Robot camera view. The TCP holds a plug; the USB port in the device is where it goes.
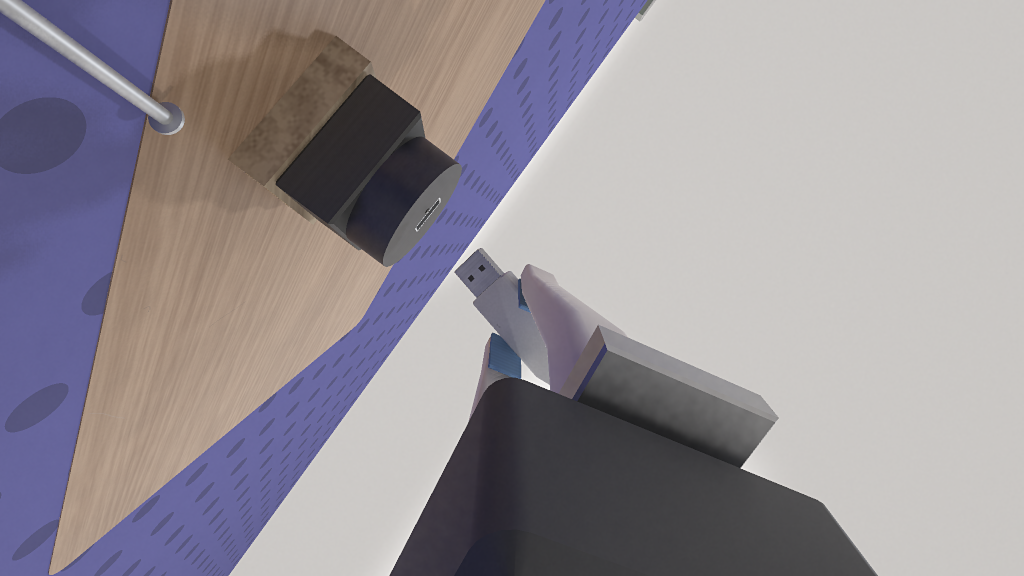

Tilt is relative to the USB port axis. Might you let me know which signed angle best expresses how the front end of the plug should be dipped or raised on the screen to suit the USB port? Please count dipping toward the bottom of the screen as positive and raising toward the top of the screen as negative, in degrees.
+12°
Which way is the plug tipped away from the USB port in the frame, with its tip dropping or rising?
rising
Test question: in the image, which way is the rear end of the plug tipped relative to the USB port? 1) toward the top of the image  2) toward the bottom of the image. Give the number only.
2
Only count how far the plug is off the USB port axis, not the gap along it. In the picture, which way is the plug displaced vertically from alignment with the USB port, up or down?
Down
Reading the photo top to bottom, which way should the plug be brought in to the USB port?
Toward the top
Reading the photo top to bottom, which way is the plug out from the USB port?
Toward the bottom
